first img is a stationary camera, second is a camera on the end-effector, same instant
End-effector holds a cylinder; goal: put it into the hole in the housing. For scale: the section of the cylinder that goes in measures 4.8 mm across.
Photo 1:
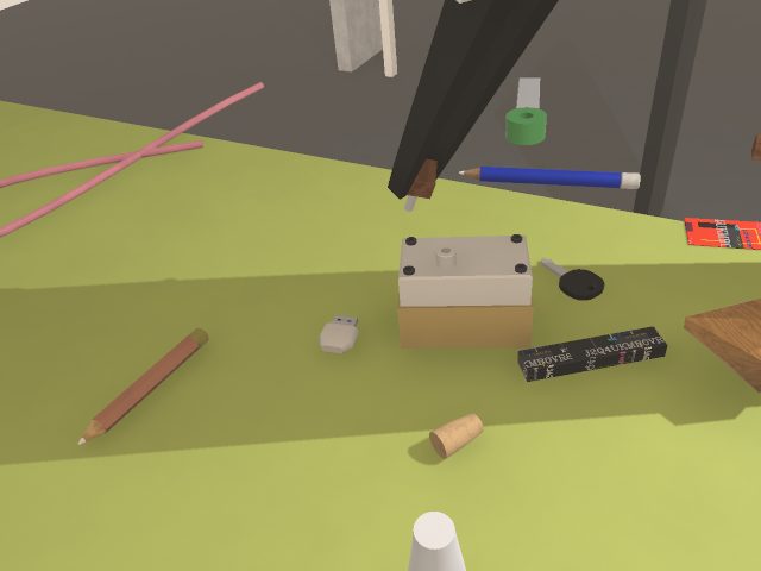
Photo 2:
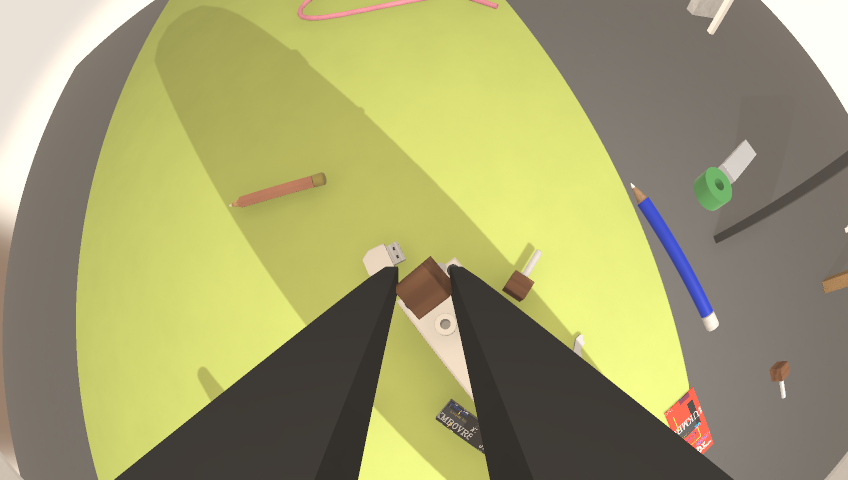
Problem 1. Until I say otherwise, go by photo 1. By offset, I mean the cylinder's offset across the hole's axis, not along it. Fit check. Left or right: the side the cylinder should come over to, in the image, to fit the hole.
Right

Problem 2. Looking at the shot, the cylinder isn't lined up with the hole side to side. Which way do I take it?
Right

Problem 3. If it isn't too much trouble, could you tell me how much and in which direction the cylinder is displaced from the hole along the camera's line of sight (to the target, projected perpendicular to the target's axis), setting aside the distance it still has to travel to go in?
14.4 mm away from the camera

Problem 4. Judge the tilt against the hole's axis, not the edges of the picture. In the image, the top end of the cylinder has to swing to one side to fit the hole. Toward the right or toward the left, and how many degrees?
Toward the left, 14°

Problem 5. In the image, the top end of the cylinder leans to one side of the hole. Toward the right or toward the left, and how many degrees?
Toward the right, 14°

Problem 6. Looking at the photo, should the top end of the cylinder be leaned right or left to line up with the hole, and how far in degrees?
Left, 14°

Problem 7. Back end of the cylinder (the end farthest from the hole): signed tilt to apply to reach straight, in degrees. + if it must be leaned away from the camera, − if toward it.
26°
